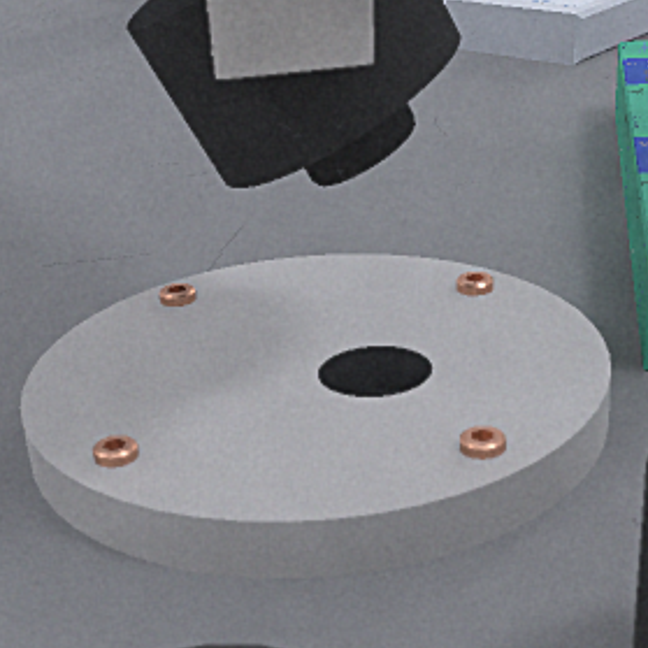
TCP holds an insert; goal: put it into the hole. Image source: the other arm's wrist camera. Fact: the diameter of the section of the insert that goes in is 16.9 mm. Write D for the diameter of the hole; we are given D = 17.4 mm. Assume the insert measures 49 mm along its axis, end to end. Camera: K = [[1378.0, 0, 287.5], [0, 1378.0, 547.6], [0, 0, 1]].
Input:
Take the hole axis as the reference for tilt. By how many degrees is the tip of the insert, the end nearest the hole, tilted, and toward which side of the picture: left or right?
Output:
27° to the right
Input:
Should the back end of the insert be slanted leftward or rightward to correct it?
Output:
It should be slanted rightward.
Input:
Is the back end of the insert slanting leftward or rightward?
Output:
It slants leftward.
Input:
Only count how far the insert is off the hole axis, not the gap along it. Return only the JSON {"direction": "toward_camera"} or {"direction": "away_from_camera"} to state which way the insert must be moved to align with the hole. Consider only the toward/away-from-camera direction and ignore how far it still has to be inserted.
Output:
{"direction": "toward_camera"}
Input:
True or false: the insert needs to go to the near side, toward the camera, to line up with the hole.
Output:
True
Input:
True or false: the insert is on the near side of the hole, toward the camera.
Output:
False
